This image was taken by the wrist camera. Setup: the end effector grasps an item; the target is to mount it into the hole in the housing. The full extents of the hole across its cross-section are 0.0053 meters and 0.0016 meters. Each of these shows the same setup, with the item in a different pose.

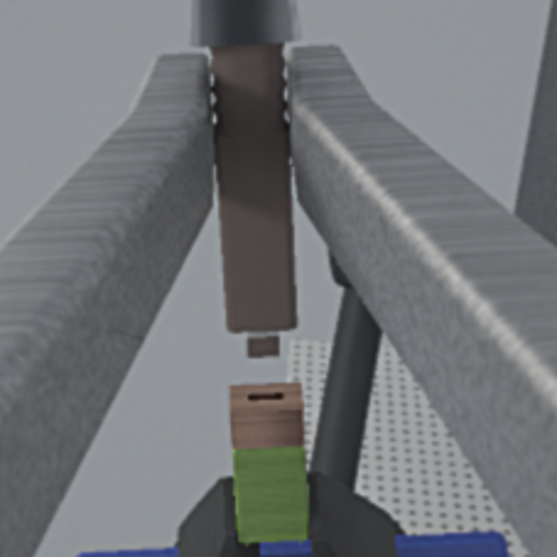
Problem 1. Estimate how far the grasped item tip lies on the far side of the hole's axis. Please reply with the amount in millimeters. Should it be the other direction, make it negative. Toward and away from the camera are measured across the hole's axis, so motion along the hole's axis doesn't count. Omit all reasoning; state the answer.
0
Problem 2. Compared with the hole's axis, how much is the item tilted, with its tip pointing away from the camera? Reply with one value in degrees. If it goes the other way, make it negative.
0.0
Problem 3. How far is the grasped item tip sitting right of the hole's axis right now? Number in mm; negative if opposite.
0
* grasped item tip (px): (263, 355)

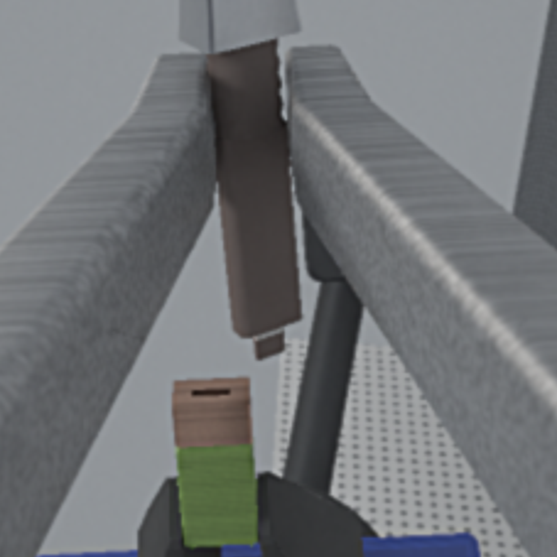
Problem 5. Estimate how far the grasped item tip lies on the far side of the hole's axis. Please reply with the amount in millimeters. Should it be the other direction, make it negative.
+7
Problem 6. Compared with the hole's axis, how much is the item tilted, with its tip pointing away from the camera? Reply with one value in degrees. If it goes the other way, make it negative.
+0.1
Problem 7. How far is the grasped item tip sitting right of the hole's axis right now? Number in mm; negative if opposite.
+8
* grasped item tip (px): (270, 355)

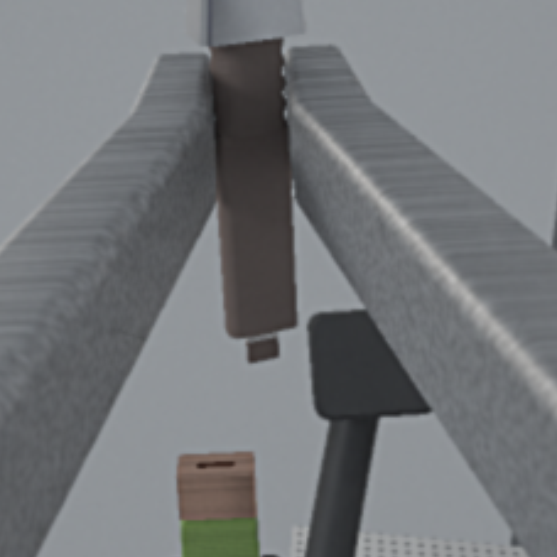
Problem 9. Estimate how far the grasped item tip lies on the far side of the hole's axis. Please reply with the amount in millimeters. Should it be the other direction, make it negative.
+7
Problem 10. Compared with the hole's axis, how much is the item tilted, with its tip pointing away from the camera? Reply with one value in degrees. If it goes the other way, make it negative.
+7.7
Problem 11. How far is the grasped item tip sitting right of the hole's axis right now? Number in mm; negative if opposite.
+7
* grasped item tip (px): (263, 359)

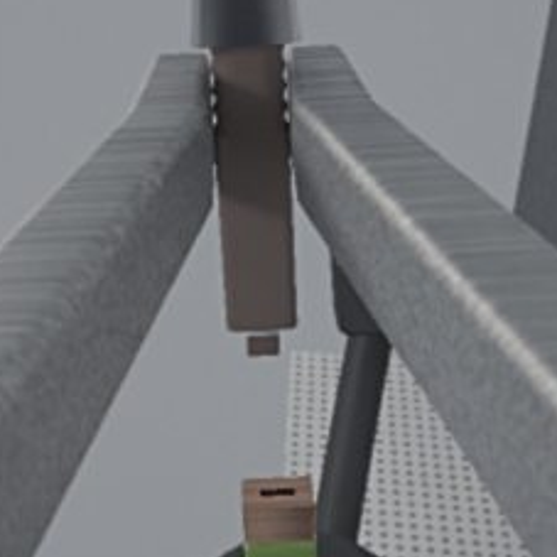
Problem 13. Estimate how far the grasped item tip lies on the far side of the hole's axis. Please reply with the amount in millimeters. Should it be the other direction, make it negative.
+1
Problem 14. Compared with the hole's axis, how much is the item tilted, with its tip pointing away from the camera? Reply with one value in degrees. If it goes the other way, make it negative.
+0.4
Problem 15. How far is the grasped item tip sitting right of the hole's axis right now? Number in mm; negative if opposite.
-1
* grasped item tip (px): (263, 354)

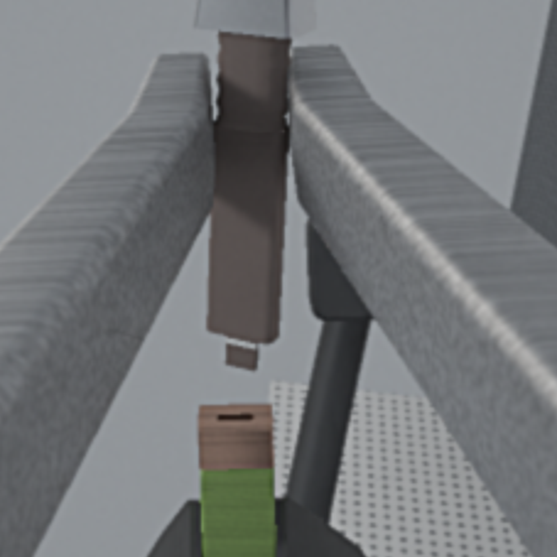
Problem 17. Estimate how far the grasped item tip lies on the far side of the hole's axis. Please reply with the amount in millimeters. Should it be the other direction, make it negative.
-1
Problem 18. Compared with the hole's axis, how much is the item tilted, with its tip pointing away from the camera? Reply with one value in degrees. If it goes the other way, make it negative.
-4.1
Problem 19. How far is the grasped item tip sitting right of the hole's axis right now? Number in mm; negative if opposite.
+1
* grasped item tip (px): (241, 367)

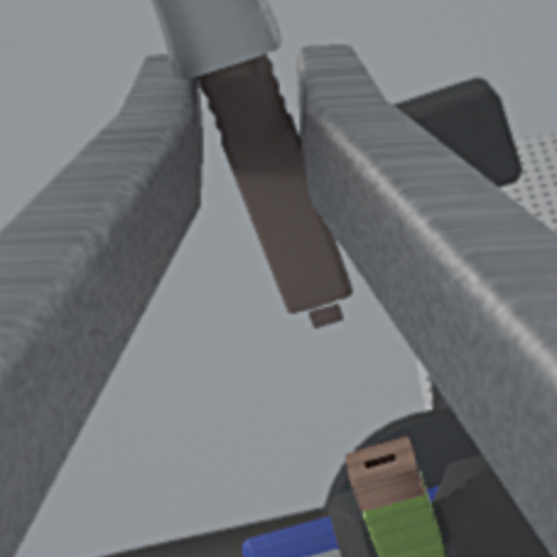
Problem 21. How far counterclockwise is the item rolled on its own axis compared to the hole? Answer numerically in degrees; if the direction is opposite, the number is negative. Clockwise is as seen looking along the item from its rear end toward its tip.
0.0
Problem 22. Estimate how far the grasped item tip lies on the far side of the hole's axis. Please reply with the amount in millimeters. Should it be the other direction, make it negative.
0
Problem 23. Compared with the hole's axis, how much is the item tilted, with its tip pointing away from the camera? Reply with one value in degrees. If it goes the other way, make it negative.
0.0
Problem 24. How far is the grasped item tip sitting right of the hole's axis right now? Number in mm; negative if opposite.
0
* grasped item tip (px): (328, 322)

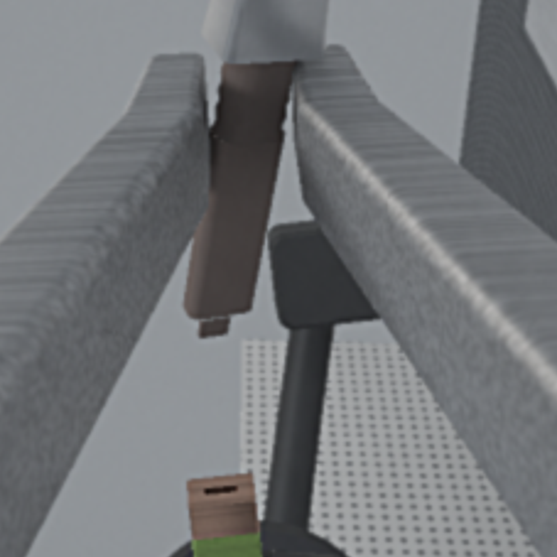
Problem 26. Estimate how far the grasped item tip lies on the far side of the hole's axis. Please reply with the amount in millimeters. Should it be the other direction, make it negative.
-1
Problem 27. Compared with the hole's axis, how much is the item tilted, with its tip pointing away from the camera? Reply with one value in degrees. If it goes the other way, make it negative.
+8.7
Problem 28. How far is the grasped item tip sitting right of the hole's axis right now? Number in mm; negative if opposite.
+1
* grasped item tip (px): (212, 334)

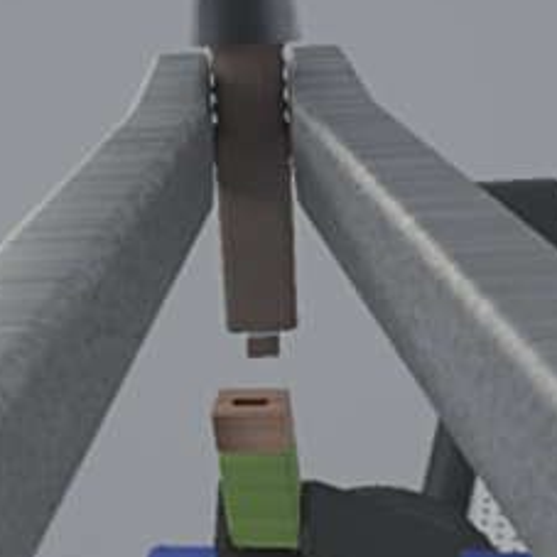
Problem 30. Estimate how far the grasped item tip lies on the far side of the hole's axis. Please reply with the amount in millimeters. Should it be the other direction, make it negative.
-1
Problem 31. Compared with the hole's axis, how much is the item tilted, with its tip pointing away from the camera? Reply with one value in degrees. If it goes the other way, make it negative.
+1.2
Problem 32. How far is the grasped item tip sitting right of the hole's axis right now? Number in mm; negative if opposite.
+3
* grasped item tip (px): (263, 355)
